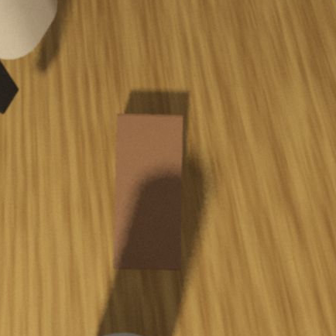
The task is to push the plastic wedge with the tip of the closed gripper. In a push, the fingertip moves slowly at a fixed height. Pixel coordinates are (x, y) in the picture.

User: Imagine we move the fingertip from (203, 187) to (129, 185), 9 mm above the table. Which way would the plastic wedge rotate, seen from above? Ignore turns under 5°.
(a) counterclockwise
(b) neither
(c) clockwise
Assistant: c
